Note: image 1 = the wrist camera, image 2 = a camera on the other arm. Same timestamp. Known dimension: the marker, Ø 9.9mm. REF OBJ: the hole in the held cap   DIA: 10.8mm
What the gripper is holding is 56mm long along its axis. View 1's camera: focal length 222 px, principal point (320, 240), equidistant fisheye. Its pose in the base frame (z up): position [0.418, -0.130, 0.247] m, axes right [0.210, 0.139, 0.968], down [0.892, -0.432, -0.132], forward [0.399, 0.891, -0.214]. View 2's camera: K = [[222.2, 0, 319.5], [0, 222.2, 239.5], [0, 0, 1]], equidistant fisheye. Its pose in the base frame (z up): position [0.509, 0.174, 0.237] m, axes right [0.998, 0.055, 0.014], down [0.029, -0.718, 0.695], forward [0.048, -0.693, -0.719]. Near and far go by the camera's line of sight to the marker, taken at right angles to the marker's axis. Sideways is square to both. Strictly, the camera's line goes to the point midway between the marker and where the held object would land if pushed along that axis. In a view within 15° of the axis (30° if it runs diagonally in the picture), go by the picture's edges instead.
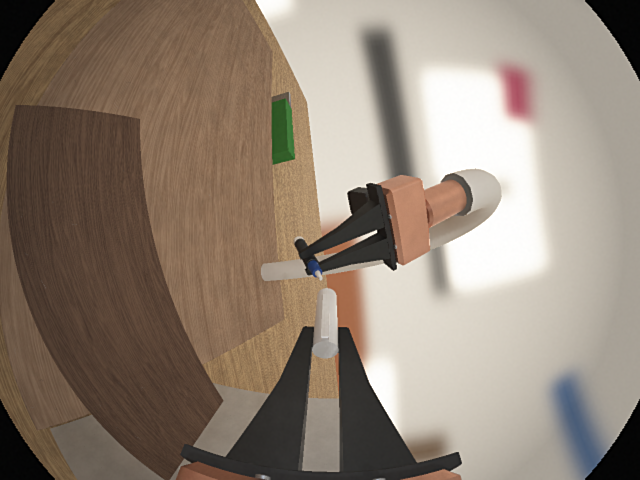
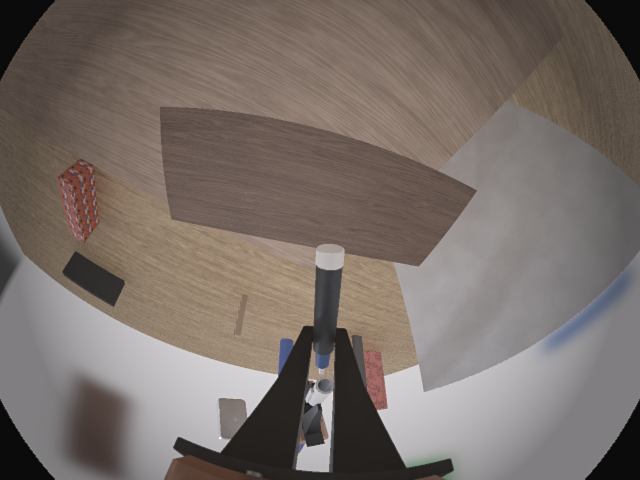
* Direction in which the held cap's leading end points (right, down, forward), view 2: [0.14, -0.79, -0.59]
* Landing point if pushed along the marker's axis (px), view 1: (319, 283)
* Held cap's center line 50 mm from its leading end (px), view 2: (316, 398)
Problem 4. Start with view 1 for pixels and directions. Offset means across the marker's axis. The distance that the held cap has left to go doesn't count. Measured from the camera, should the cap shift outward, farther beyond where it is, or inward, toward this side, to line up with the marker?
Inward
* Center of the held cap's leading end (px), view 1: (326, 296)
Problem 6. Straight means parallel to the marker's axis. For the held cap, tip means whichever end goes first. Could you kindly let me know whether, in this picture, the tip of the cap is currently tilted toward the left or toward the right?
The tip is tilted toward the right.
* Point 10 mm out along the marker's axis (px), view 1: (324, 285)
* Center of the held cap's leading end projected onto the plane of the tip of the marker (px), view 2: (326, 370)
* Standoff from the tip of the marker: 19 mm
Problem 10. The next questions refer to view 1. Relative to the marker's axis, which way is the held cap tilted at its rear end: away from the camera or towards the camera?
Towards
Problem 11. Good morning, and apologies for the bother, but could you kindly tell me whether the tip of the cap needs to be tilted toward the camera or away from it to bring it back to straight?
Toward
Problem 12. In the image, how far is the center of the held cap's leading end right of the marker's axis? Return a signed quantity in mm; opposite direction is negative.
-3
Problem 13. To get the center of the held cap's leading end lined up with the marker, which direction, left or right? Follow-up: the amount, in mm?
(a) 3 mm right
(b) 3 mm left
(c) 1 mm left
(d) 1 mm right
a
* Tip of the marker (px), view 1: (320, 278)
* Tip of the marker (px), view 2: (321, 372)
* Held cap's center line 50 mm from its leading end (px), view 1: (325, 343)
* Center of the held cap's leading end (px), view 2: (325, 385)
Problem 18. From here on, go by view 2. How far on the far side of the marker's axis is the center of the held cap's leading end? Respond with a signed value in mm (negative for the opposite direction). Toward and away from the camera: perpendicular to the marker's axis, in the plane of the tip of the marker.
3
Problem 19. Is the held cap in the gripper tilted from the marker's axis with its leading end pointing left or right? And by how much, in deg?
Right, 7 degrees
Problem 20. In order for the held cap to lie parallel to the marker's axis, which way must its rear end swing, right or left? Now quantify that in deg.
Right, 7 degrees
